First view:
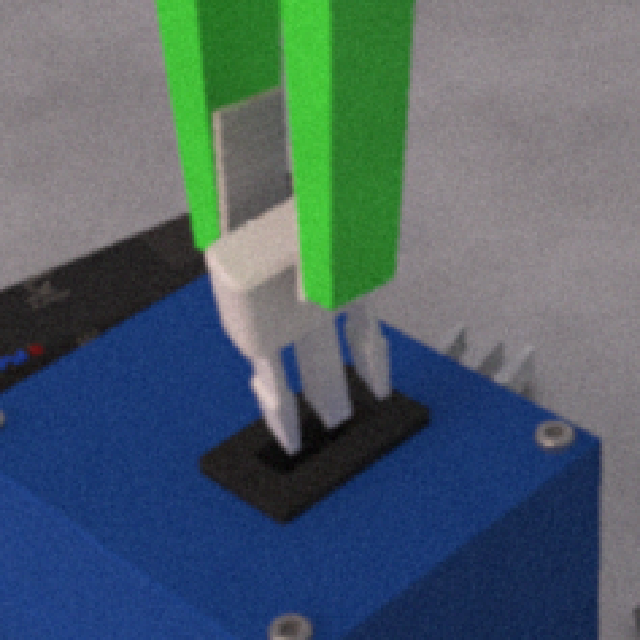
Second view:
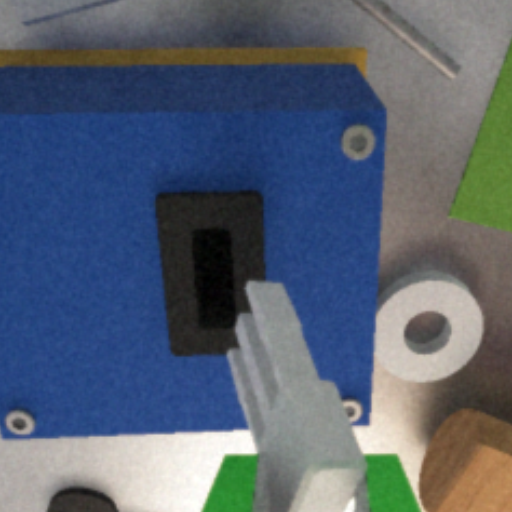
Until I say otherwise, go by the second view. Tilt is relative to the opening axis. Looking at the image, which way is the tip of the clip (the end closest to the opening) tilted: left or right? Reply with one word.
left
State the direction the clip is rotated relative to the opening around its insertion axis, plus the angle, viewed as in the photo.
clockwise, 13.7°
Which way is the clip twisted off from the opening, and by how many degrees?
Clockwise, 13.7°
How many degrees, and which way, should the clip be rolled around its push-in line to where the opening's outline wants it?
13.7° counterclockwise.
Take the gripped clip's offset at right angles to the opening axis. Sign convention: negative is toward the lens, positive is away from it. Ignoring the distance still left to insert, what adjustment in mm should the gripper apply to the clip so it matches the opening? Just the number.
-3.2
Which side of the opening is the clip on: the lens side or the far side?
the far side
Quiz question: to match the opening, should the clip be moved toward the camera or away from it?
Toward it
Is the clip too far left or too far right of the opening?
right
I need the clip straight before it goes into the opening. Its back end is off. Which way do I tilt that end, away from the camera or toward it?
Toward the camera.
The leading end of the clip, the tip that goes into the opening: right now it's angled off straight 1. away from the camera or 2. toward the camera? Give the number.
2
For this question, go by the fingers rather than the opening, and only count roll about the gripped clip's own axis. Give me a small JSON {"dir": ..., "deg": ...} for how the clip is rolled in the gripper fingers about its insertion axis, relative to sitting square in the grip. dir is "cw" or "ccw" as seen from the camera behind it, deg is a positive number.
{"dir": "cw", "deg": 16.6}
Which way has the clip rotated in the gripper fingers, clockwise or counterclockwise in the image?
Clockwise
